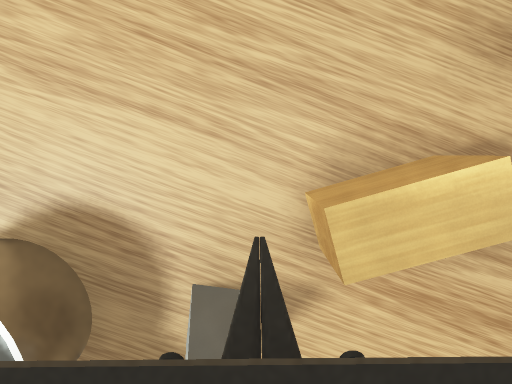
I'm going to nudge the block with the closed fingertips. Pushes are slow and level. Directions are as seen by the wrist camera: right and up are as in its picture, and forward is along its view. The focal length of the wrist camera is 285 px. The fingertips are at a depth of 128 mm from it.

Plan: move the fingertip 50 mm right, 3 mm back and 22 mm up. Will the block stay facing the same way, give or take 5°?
No

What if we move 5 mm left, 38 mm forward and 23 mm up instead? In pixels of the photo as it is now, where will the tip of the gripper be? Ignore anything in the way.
(249, 195)

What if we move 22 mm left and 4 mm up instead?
(211, 238)

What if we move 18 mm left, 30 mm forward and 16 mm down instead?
(226, 266)

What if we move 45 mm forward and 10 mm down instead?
(258, 249)
